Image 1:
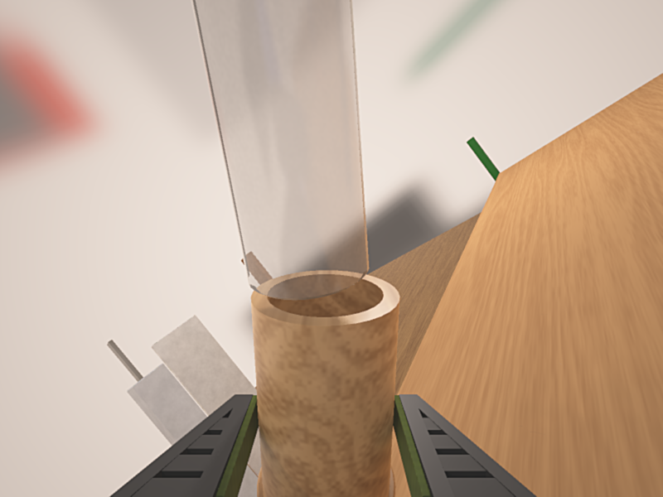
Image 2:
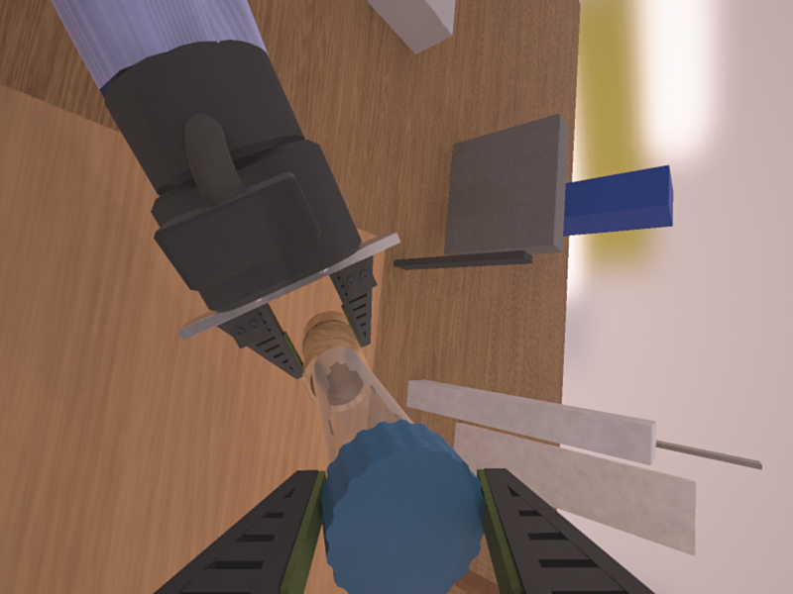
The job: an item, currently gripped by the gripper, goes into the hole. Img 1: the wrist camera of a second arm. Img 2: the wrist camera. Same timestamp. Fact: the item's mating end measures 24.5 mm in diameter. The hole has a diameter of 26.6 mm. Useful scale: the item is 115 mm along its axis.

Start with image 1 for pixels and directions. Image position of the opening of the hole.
(325, 291)
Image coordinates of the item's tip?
(309, 273)
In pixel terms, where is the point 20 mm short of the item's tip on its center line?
(296, 175)
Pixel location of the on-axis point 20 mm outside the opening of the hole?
(325, 205)
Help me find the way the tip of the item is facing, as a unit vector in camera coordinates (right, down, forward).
[0.10, 0.94, 0.32]
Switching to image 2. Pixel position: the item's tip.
(338, 371)
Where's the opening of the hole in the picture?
(337, 380)
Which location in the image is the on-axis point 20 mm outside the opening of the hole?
(340, 399)
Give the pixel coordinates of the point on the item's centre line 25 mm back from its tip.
(345, 387)
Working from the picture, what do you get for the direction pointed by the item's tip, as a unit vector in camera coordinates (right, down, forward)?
[-0.27, -0.06, 0.96]
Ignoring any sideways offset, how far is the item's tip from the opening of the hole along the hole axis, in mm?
6.5 mm
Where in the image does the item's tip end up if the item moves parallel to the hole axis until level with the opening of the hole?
(337, 366)
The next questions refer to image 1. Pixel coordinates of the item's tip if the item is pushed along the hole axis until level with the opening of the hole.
(310, 303)
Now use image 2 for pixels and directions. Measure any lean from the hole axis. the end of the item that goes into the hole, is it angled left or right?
left
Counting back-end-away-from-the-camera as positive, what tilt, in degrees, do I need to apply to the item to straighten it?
7 degrees
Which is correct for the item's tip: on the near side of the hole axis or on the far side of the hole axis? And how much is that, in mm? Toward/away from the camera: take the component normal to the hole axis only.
near side, 7.3 mm
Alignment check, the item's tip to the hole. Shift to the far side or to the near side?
far side
